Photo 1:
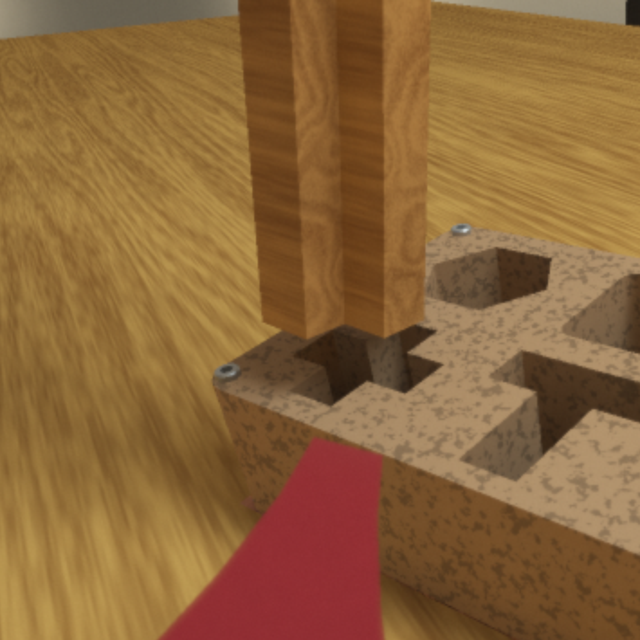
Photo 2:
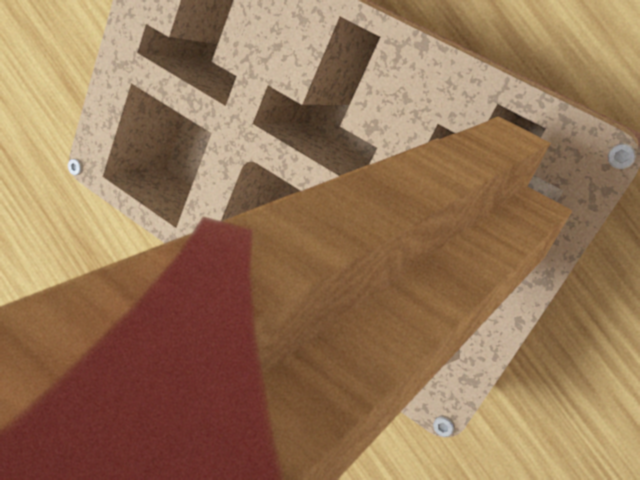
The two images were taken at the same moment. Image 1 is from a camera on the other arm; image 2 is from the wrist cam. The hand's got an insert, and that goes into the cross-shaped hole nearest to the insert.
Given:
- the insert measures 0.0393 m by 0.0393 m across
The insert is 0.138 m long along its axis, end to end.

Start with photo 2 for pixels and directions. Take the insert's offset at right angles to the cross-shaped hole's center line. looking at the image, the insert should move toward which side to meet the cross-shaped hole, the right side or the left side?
the left side
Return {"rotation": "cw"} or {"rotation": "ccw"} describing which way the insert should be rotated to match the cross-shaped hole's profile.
{"rotation": "cw"}
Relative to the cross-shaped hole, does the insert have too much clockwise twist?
No.
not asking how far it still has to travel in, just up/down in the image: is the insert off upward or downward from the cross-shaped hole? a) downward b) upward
a
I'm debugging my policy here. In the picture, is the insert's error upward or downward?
Downward
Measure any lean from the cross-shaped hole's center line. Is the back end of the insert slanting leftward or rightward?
It slants leftward.
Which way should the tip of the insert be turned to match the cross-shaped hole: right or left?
Left
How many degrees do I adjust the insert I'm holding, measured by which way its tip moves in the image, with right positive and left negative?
-8°
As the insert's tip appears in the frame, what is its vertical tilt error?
Tip tilted up
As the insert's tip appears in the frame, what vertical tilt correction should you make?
Tip tilted down
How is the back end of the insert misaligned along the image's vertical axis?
Tilted down
